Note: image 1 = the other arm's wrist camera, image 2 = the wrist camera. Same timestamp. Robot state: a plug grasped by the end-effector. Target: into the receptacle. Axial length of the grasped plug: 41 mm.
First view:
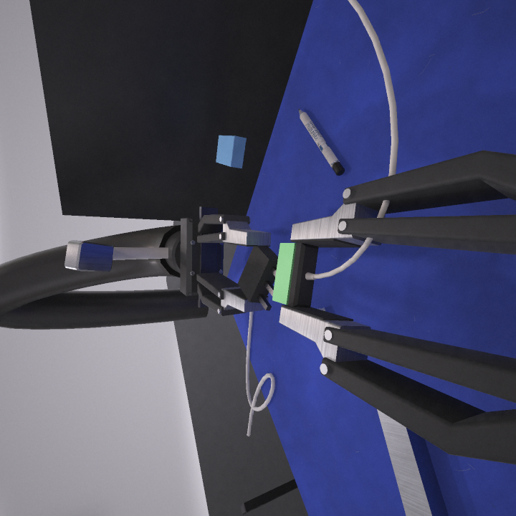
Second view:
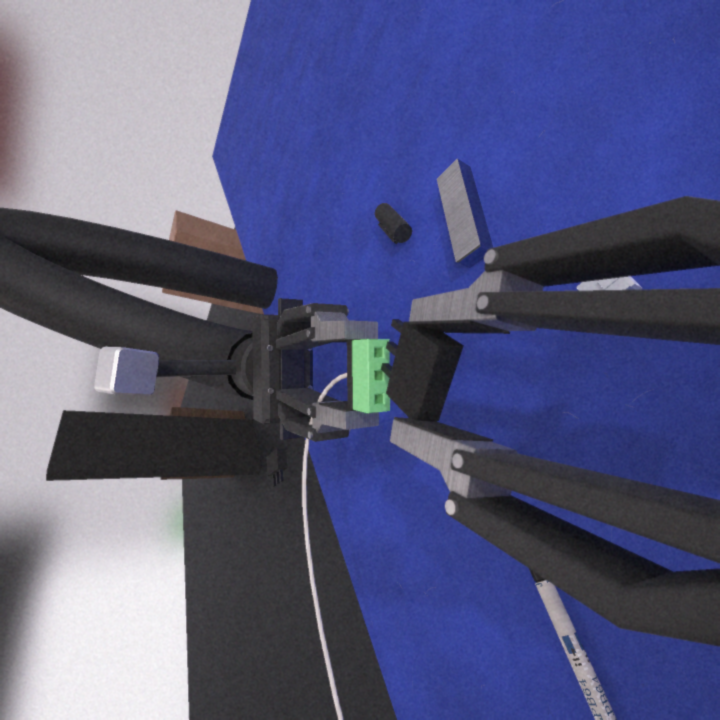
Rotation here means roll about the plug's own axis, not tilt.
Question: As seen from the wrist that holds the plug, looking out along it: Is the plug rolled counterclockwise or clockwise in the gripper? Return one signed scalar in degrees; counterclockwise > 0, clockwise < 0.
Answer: 12

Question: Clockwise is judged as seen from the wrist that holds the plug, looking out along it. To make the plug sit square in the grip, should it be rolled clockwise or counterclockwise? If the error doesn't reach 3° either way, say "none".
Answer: Clockwise

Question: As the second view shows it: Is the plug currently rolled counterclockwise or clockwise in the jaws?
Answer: Counterclockwise

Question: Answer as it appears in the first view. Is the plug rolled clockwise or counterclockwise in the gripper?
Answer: Clockwise

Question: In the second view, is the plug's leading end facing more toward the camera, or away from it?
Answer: Away
